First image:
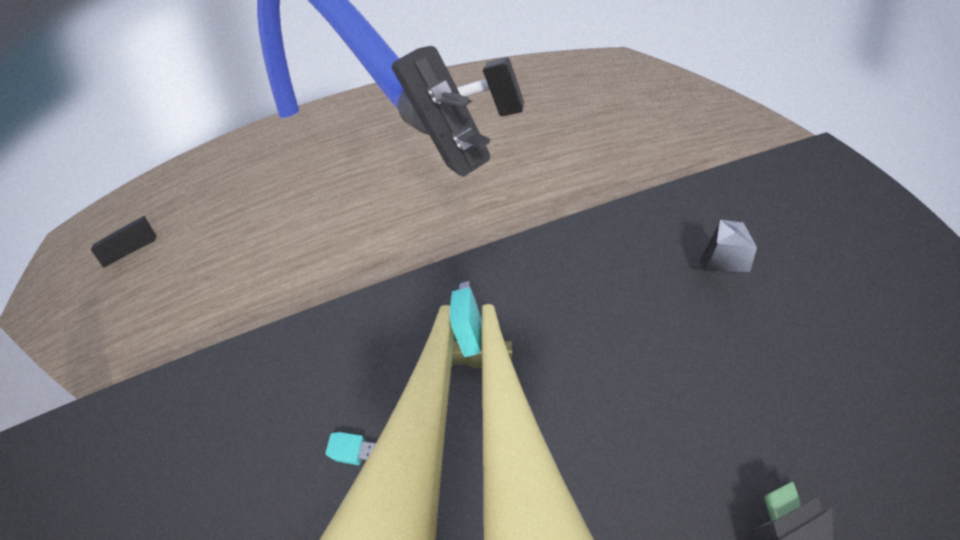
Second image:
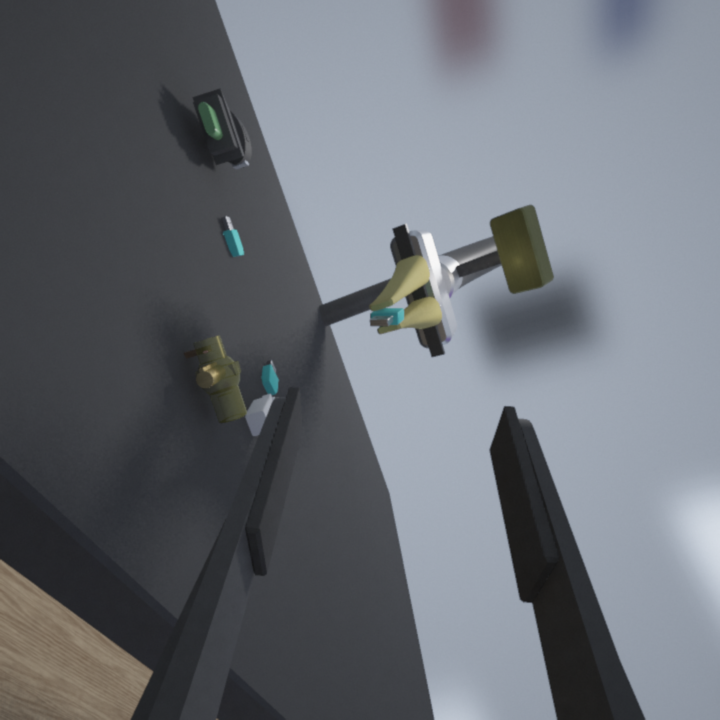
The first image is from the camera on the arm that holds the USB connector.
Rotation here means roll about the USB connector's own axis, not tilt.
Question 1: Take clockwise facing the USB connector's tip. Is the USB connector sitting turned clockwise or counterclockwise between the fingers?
clockwise

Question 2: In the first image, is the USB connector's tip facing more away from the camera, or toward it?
away

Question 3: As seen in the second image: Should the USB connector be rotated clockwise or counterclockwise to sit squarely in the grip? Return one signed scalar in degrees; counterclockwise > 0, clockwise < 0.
+15

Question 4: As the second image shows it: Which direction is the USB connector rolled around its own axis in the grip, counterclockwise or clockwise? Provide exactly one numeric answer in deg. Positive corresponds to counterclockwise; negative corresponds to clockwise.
-15

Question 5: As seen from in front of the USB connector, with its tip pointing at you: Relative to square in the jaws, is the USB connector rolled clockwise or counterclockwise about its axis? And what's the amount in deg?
clockwise, 15°
